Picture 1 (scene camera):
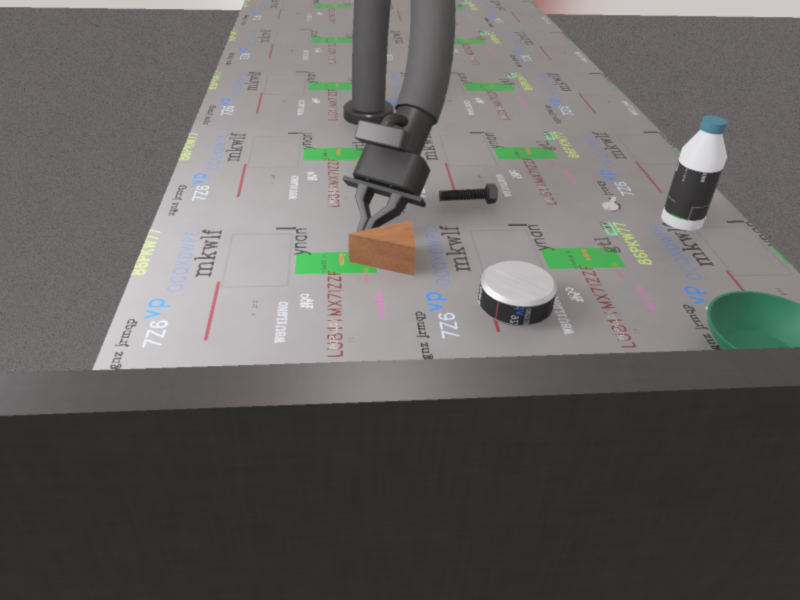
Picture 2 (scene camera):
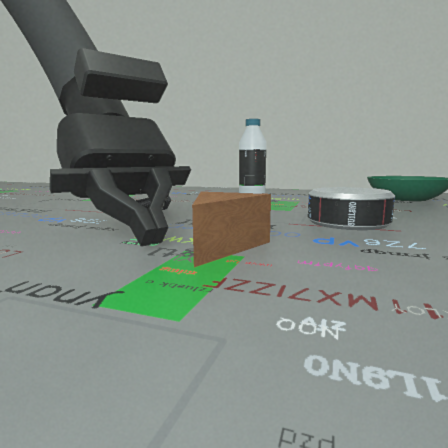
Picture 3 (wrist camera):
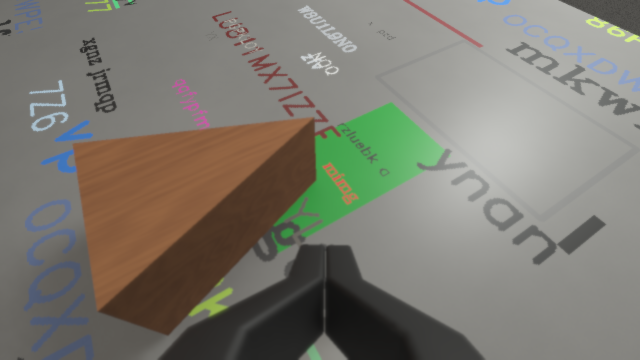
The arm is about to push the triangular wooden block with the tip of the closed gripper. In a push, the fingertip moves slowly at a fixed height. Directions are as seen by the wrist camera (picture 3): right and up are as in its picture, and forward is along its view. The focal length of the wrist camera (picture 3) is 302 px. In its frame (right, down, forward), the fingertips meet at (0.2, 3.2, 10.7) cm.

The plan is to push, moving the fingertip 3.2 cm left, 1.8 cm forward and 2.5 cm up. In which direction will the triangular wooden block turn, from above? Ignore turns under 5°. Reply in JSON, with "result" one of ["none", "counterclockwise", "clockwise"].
{"result": "counterclockwise"}

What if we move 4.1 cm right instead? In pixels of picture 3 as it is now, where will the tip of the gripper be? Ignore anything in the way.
(441, 270)
